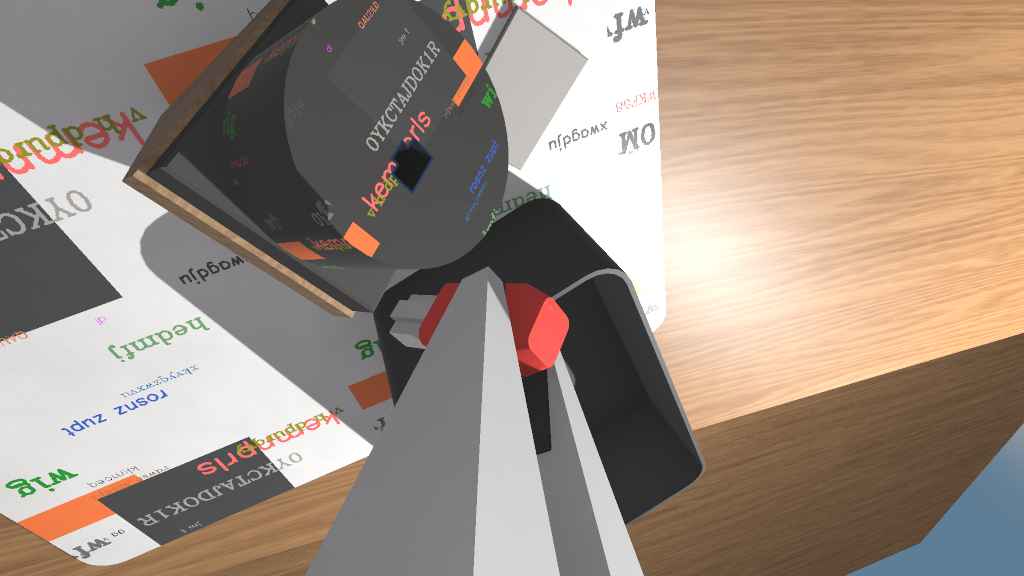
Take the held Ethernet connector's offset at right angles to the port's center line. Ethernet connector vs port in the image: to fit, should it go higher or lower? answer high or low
high
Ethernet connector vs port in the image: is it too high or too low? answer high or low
low
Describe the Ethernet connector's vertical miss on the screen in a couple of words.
Too far down
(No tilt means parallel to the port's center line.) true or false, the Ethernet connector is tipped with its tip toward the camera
true
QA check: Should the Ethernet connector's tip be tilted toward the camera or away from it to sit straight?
The tip should be tilted 3° away from the camera.
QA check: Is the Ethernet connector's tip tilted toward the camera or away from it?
The tip is tilted 3° toward the camera.
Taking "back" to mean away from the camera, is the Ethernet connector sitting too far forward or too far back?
too far forward
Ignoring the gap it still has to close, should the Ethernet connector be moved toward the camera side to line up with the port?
No
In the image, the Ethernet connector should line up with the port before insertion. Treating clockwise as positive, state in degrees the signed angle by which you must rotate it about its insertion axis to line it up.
-5°
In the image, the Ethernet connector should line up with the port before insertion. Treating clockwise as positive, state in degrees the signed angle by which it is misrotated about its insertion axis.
+5°
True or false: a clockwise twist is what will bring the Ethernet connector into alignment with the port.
False
